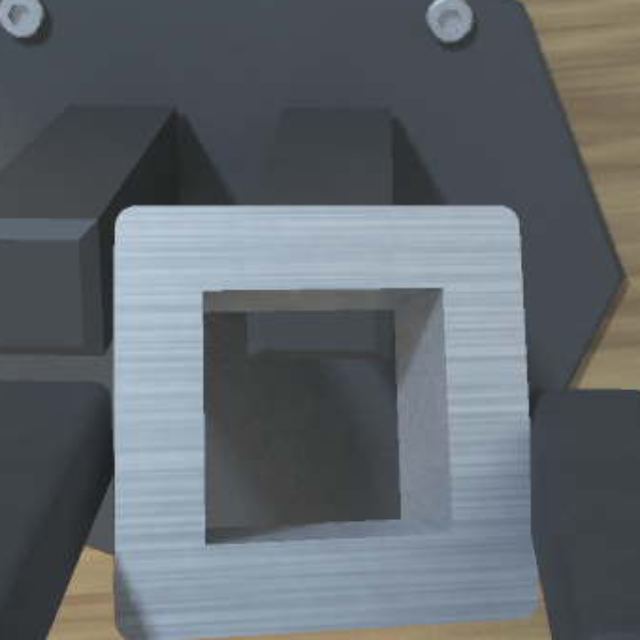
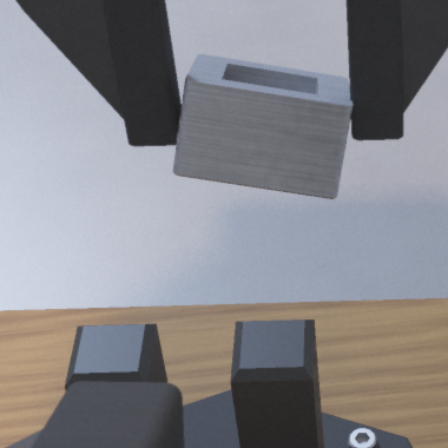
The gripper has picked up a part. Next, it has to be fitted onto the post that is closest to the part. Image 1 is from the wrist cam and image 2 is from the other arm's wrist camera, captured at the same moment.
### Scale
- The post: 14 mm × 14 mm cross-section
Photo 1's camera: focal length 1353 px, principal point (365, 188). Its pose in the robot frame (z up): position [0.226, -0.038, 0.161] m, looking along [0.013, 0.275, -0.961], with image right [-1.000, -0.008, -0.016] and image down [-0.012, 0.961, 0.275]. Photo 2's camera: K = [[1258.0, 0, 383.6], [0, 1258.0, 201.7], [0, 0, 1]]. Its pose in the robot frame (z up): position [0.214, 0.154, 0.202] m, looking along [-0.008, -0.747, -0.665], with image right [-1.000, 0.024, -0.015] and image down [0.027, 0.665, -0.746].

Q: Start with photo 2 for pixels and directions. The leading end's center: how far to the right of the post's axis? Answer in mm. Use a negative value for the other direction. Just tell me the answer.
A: 0.7

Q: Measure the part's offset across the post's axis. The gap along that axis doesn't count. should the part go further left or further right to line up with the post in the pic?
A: further left

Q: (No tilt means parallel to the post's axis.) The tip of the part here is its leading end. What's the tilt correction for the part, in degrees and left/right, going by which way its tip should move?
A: 14° right

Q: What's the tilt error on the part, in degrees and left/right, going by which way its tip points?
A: 14° left

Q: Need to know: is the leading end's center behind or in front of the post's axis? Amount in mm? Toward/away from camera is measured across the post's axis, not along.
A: Behind, 4.7 mm

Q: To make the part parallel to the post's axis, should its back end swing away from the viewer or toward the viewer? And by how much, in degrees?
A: Toward, 25°

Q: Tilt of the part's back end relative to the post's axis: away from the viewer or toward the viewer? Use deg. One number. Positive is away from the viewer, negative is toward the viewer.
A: 25

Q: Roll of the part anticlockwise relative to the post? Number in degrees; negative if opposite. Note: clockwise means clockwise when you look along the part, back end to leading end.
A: 0
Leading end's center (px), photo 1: (294, 415)
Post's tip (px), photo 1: (318, 297)
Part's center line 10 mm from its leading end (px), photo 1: (316, 413)
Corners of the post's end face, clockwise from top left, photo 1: (260, 242), (375, 244), (374, 350), (262, 349)
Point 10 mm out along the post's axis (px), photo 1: (312, 337)
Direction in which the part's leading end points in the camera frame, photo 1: [-0.19, 0.18, 0.97]
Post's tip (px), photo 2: (272, 343)
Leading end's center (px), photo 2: (257, 167)
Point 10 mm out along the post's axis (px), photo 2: (268, 303)
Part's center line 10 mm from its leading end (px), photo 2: (267, 105)
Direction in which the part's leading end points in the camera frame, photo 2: [-0.17, 0.95, 0.25]
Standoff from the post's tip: 35.6 mm
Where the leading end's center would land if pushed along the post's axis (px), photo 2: (274, 323)
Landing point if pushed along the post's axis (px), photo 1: (319, 250)

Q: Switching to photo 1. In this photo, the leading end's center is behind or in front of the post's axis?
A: In front

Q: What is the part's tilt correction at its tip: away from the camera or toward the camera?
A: The tip needs 28° toward the camera.

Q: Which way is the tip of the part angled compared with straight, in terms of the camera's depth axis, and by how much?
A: Away from the camera, 28°
